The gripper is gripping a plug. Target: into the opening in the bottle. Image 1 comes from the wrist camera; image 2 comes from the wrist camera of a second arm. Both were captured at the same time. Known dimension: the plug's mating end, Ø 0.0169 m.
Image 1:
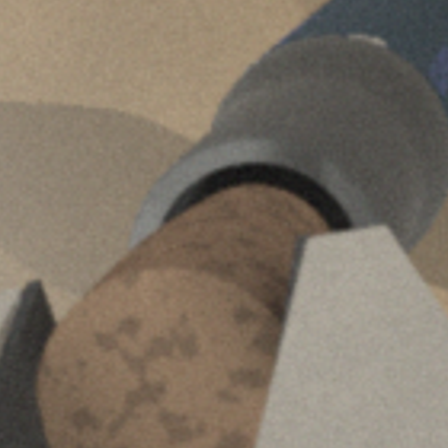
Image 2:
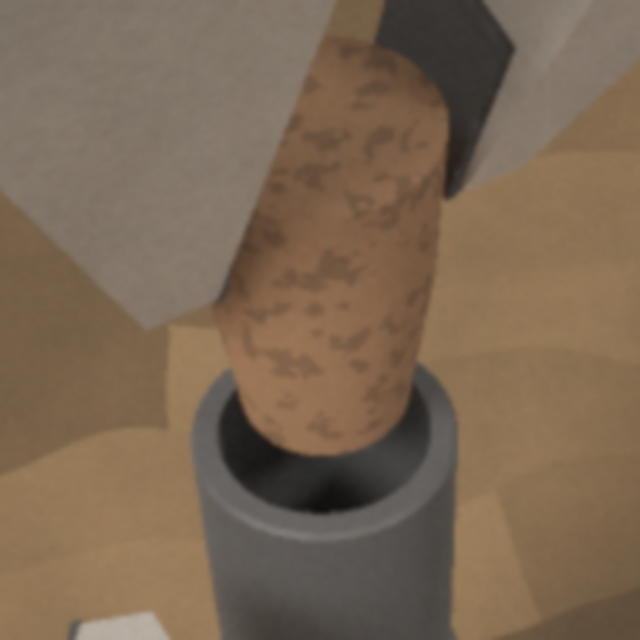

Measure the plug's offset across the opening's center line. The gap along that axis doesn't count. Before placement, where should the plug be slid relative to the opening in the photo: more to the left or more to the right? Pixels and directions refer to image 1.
It should be slid more to the left.

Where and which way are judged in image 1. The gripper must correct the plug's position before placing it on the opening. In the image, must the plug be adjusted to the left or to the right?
To the left

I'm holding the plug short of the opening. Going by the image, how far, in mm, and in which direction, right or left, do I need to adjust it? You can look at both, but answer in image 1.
0.6 mm, left

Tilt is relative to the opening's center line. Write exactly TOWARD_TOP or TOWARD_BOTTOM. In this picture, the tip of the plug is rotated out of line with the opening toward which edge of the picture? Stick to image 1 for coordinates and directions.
TOWARD_TOP

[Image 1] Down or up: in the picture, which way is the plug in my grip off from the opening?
up
